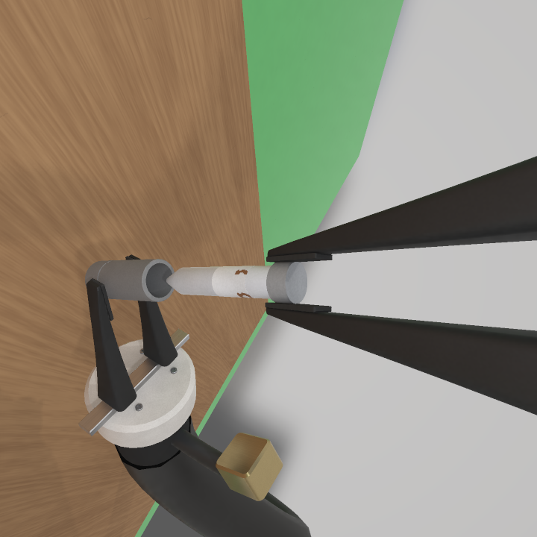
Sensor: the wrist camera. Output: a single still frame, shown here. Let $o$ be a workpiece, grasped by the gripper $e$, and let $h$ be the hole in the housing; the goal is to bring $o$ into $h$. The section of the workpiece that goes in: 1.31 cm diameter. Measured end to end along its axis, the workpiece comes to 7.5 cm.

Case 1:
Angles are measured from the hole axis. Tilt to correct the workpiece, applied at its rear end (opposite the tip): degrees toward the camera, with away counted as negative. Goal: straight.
-5°

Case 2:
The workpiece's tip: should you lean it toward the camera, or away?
toward

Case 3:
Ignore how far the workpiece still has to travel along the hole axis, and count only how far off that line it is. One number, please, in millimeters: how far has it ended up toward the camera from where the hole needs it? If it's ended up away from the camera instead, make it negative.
-5.4 mm
